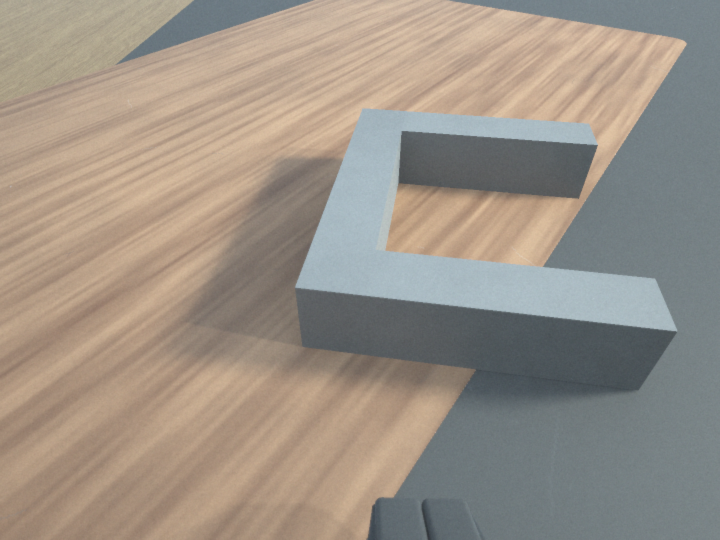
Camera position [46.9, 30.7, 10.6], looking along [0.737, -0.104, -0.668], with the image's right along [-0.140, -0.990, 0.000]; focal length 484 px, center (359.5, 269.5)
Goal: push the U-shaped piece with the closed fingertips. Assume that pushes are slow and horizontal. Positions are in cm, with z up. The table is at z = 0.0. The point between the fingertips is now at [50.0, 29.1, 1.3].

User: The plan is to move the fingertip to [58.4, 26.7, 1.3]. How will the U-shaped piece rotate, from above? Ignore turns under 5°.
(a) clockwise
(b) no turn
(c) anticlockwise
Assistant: b

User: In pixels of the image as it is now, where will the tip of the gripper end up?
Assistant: [434, 236]

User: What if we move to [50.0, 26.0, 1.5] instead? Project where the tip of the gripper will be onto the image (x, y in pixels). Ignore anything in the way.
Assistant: [589, 505]

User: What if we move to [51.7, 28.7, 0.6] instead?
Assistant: [419, 460]
